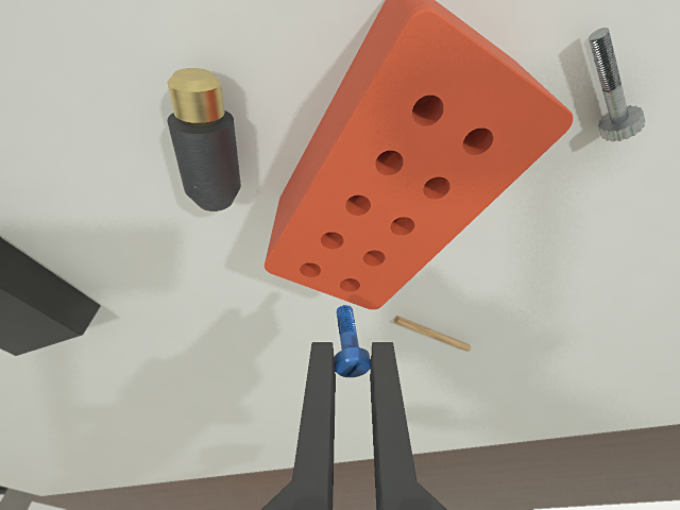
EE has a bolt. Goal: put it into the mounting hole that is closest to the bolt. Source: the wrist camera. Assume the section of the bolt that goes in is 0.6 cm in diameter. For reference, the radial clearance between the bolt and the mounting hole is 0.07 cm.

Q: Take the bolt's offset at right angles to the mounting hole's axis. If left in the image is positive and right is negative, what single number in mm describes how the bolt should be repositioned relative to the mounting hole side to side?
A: -2.0 mm
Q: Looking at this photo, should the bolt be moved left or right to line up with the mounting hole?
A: It should be moved right.
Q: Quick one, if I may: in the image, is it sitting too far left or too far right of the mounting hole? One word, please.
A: left
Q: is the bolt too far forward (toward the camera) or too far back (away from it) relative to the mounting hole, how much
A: too far back, 3.0 mm
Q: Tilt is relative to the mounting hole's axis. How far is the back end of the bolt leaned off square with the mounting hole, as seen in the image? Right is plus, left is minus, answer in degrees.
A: 7°
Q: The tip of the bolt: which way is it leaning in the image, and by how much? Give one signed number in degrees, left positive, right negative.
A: 7°
